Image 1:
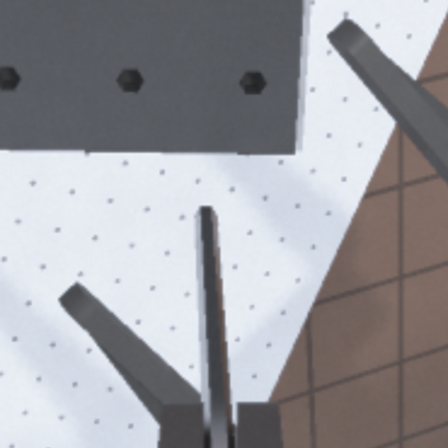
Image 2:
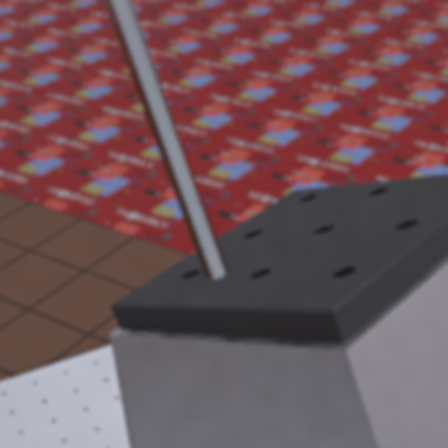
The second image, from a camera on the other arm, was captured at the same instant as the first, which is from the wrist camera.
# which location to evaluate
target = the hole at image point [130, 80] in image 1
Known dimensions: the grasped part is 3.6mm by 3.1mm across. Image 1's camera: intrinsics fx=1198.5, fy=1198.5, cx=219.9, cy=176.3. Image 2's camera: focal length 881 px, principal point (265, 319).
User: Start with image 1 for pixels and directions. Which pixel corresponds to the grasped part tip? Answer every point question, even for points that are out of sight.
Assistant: (205, 214)
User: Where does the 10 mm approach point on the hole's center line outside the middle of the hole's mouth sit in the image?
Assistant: (127, 104)
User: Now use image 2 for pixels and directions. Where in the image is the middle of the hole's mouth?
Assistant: (260, 273)
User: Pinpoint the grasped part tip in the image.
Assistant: (217, 275)
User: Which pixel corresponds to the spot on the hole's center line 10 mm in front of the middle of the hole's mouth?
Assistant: (241, 221)
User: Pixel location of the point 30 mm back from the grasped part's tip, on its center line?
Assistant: (145, 78)
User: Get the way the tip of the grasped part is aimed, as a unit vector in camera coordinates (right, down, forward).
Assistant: [0.31, 0.88, 0.36]
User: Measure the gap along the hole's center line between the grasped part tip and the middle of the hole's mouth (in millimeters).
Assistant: 8.8 mm
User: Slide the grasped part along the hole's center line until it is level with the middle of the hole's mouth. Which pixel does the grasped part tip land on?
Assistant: (237, 327)
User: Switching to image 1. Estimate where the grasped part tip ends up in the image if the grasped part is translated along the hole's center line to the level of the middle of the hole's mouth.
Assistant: (205, 189)
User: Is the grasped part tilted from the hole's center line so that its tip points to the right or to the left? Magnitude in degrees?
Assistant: Left, 1°
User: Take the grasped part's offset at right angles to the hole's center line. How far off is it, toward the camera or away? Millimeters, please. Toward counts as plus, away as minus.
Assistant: -18.3 mm
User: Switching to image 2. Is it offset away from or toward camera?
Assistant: Toward
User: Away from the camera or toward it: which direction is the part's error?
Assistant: Toward the camera.
